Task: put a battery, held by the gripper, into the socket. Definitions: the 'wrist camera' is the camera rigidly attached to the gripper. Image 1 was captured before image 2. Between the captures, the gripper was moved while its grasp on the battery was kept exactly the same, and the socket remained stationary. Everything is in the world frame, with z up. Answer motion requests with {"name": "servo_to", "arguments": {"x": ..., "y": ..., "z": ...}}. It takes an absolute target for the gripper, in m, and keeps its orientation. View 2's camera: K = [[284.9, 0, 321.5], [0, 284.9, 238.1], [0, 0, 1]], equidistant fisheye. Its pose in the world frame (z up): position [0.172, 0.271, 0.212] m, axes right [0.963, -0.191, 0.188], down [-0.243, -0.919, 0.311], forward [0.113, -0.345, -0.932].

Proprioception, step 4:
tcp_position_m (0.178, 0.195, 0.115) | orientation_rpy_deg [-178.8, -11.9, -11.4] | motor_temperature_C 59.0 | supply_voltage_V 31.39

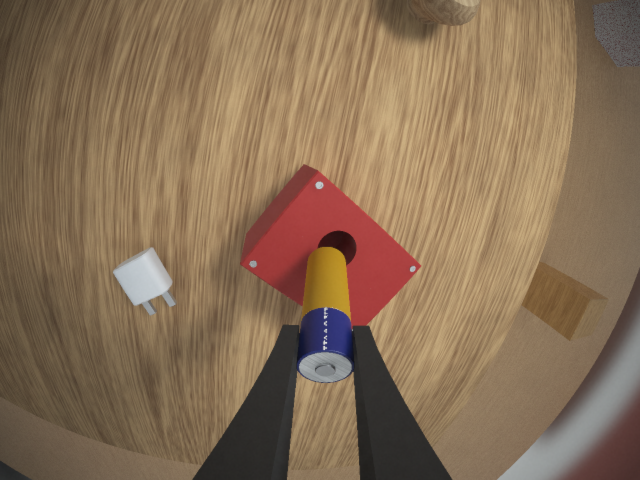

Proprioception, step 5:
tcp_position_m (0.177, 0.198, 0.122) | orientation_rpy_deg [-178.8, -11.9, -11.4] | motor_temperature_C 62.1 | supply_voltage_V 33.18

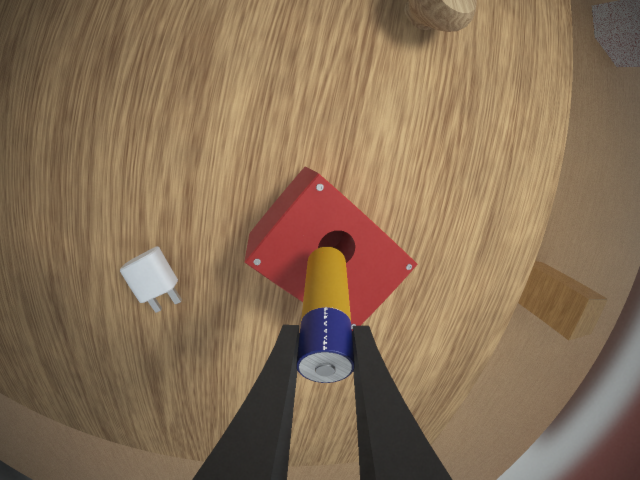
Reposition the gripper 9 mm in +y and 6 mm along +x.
{"name": "servo_to", "arguments": {"x": 0.183, "y": 0.207, "z": 0.122}}

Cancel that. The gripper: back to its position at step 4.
{"name": "servo_to", "arguments": {"x": 0.178, "y": 0.195, "z": 0.115}}
